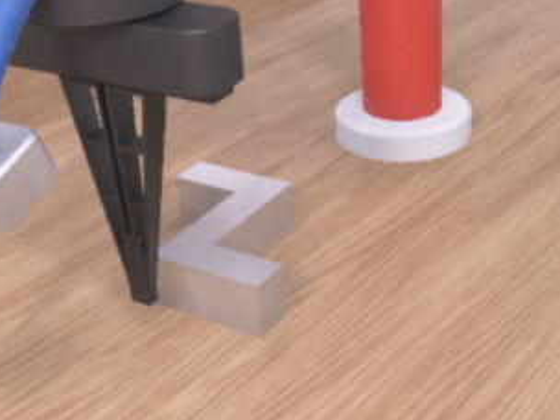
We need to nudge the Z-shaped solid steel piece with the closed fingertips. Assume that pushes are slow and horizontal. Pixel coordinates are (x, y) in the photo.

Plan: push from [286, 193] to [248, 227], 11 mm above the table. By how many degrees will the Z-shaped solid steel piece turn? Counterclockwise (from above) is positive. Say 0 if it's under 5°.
0
